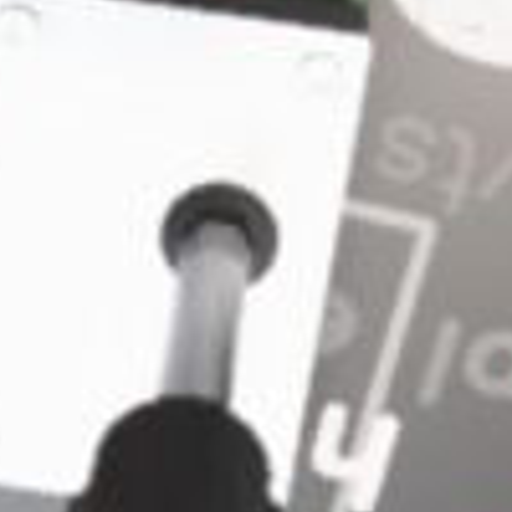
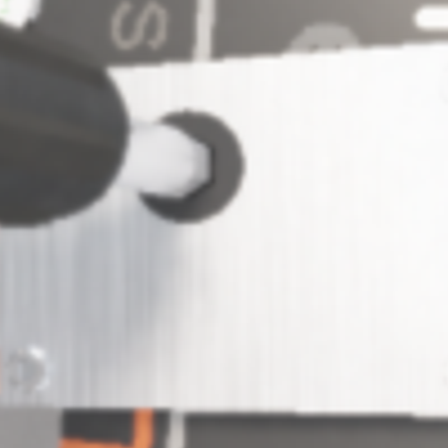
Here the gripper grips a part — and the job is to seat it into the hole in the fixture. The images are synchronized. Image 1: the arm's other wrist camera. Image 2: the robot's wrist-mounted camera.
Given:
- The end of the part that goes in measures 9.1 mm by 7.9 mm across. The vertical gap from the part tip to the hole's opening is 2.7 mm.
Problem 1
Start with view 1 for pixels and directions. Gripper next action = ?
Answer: It's lined up and straight, so push it straight in.
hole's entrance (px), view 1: (219, 240)
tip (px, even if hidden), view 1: (217, 249)
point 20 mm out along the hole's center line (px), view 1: (208, 309)
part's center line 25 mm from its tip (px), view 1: (203, 339)
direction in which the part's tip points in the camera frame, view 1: [0.07, -0.45, 0.89]
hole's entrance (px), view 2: (186, 166)
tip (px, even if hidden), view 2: (181, 165)
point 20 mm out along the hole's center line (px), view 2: (145, 156)
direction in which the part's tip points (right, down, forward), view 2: [0.44, 0.01, 0.90]
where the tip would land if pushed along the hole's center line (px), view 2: (187, 166)
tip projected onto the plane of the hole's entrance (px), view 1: (218, 240)
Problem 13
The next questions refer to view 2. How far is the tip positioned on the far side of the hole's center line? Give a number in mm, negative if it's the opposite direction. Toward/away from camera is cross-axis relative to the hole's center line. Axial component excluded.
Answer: 0
